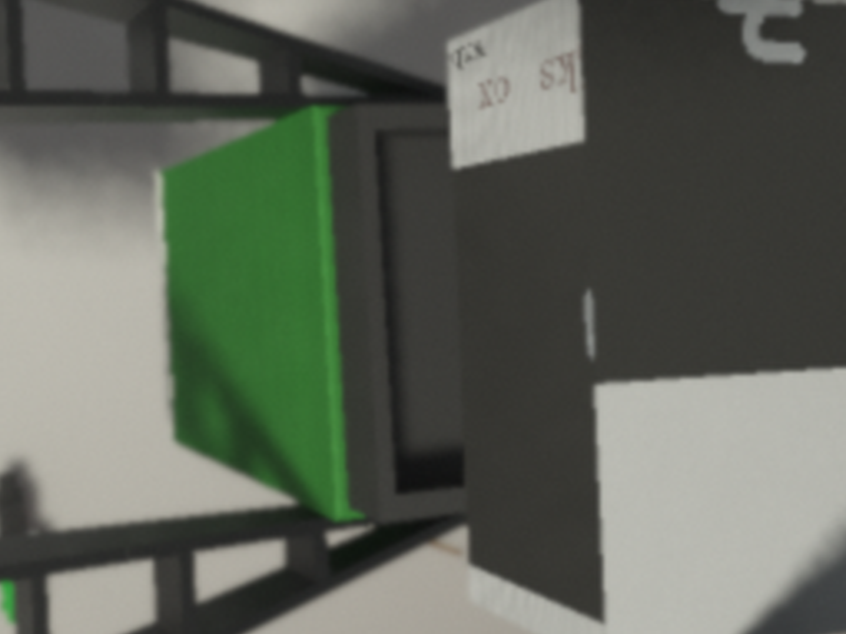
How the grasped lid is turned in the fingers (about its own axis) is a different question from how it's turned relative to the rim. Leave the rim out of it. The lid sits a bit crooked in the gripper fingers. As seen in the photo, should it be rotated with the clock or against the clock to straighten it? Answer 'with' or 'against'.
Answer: with
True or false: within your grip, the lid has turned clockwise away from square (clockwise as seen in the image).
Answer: False
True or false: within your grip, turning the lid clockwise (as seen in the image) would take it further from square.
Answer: False
